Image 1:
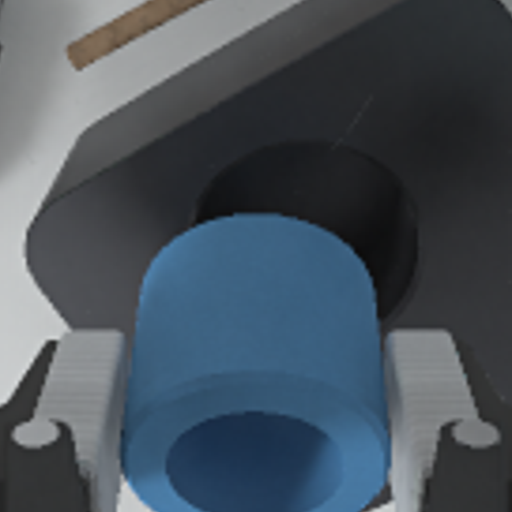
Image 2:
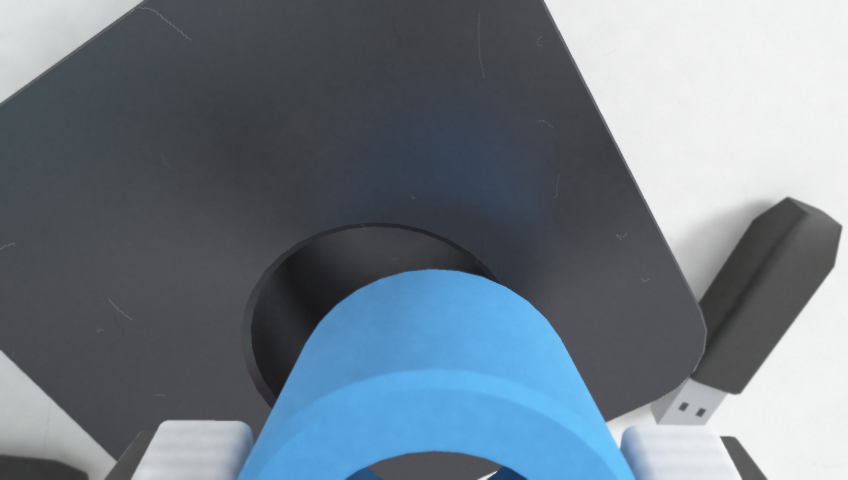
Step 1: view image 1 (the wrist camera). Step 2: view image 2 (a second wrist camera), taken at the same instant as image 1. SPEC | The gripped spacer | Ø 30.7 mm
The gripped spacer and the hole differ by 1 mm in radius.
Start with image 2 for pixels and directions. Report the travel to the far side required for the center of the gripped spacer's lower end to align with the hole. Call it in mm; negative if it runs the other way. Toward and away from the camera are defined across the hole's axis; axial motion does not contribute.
1.8
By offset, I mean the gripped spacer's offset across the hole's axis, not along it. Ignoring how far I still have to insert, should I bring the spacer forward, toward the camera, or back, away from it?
I should bring it back.
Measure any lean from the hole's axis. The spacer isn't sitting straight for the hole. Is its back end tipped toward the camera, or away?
Toward
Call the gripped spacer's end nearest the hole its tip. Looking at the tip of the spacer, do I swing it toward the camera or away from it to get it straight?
Toward
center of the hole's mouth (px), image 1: (305, 254)
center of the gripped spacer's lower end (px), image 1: (257, 307)
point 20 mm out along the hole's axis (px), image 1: (310, 323)
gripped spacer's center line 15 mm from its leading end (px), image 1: (256, 390)
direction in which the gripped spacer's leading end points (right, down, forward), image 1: [0.01, -0.65, 0.76]
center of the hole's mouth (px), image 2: (380, 349)
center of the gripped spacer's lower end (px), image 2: (434, 408)
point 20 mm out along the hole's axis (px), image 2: (367, 464)
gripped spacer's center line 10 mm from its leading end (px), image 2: (434, 456)
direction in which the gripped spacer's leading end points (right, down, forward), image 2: [0.01, -0.20, 0.98]
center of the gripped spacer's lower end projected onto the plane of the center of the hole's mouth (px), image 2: (433, 339)
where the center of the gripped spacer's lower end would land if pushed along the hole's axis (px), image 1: (258, 263)
